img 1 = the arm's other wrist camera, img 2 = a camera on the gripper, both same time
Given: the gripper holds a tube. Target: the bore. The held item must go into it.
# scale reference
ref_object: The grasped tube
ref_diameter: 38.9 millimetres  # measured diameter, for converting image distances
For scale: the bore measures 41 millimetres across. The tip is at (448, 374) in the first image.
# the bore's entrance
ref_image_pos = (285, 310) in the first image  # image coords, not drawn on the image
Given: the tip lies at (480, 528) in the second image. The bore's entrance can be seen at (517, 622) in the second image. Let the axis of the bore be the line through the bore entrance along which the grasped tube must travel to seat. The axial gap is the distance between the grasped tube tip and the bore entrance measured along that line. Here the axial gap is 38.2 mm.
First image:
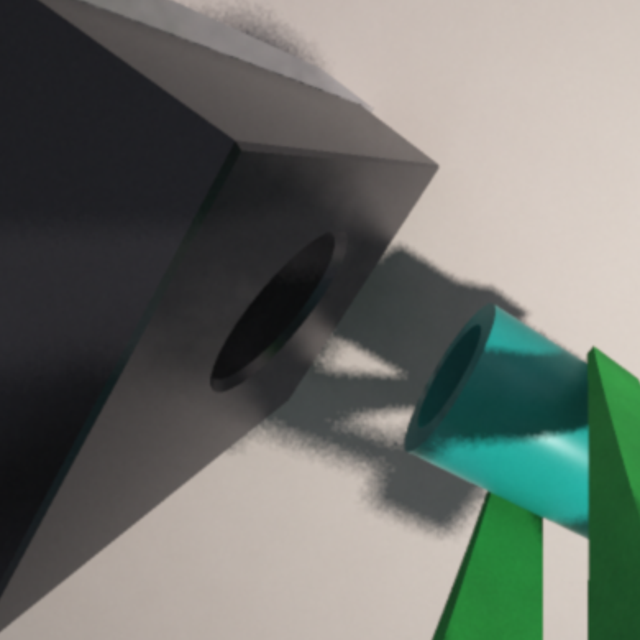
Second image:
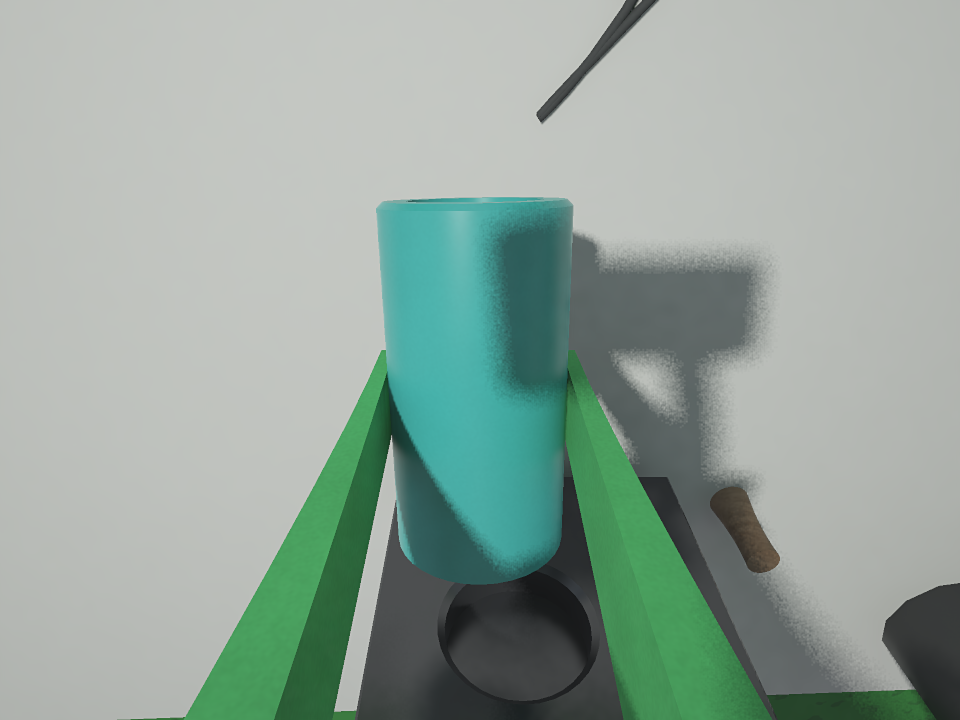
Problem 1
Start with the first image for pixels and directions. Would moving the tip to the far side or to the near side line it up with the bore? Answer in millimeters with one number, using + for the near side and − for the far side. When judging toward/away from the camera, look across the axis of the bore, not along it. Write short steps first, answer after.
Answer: The first image: tip at (448, 374), bore at (285, 310)
The second image: tip at (480, 528), bore at (517, 622)
Let g be the gap along the axis, d the offset away from the first image's camera, and s the offset downward in the first image
s ≈ -8.5 mm
In the first image it looks 35.3 mm out along the axis: 0.97 g + 0.24 d + 0.01 s = 35.3
In the second image it looks 19.5 mm out along the axis: 0.59 g + 0.76 d - 0.26 s = 19.5
Solving: g = 38.2 mm, d = -6.9 mm
So: -6.9
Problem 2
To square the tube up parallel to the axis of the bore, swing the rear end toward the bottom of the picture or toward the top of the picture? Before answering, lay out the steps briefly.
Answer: Tip at (448, 374)
30 mm back along its center line: (552, 432)
If it were straight, that would be at (552, 445)
The difference has a component of 11.2 px toward the top of the picture
At about 4.1 px/mm, that's 11.2 / 4.1 = 2.7 mm
Its rear end leans asin(2.7 / 30) = 5° that way, so its tip points toward the bottom of the picture
So: Down
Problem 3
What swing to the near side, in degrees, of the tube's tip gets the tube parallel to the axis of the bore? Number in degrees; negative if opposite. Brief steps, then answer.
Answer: If it were straight, the tube would be seen about 92° from end-on
It's seen about 102° from end-on
Its rear end leans 102 - 92 = 10° to the far side, so its tip points to the near side
So: -10
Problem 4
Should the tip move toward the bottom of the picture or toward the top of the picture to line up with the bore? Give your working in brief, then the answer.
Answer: Tip at (448, 374), bore at (285, 310)
Gap along the axis ≈ 38.2 mm
Pushed straight in, it lands at (302, 275)
Its miss has a component of 39.0 px toward the top of the picture
Scale that way ≈ 4.58 px/mm
Offset = 39.0 / 4.58 = 8.5 mm
So: Down
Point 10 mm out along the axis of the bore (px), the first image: (323, 336)
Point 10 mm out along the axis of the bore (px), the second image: (519, 597)
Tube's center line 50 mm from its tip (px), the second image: (476, 328)
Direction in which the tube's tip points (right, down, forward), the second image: [0.02, 0.95, 0.31]
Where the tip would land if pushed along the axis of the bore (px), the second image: (479, 630)
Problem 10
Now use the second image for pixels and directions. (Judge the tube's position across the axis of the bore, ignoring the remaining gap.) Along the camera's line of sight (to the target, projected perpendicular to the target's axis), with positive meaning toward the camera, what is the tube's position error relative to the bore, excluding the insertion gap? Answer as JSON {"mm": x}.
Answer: {"mm": 3.3}
